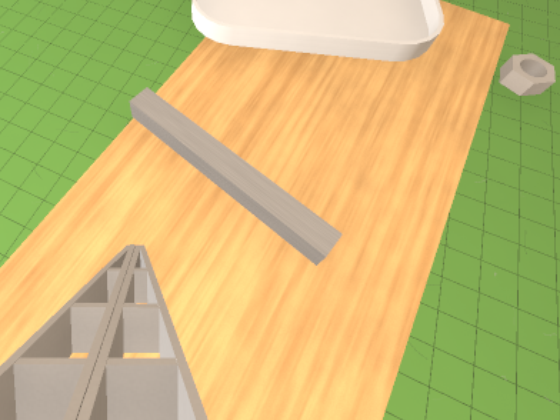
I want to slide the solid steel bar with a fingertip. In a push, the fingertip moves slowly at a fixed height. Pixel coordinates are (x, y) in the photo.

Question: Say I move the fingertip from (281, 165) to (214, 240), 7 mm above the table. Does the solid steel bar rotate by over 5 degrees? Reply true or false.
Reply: true
